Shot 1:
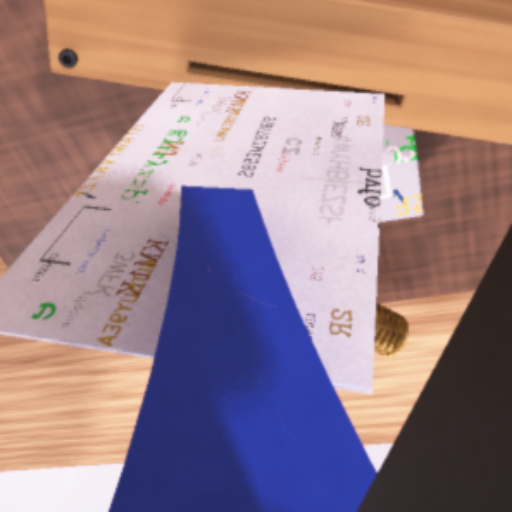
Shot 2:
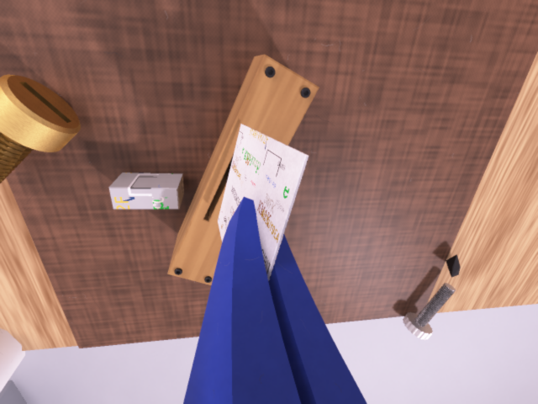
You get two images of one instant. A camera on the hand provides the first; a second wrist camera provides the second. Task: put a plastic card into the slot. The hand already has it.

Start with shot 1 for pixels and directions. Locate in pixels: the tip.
(274, 89)
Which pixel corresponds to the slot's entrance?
(295, 84)
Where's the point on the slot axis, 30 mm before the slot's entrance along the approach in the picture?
(293, 147)
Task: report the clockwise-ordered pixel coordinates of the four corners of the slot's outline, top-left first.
(187, 61), (404, 96), (400, 107), (186, 73)
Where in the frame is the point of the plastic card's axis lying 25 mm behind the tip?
(253, 134)
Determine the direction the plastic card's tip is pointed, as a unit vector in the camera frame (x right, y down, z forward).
[0.21, -0.54, 0.81]
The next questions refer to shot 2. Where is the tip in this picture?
(229, 175)
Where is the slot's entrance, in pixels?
(225, 179)
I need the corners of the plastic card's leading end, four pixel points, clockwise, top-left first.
(240, 126), (241, 127), (219, 219), (218, 218)
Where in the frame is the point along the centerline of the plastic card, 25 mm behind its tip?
(236, 189)
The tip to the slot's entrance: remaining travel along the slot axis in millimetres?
5 mm
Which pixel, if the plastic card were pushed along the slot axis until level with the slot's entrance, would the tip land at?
(229, 171)
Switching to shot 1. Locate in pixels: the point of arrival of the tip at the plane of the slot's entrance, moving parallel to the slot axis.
(275, 80)
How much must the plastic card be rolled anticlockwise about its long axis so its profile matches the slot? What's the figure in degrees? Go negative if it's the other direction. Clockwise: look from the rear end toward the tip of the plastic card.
-10
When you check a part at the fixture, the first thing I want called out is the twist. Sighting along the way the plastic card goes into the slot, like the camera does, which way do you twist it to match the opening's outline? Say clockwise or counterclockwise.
clockwise
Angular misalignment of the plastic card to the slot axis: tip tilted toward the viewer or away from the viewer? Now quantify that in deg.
away, 4°
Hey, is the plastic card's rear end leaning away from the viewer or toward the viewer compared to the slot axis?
toward
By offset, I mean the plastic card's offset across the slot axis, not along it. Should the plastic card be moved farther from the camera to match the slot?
Yes
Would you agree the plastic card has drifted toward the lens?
Yes
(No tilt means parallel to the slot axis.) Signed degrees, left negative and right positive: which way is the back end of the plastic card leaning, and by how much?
-8°
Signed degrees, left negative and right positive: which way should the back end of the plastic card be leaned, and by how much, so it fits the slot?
+8°
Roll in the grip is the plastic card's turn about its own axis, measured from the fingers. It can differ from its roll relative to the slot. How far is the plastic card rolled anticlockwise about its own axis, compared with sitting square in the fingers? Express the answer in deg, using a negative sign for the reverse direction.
10
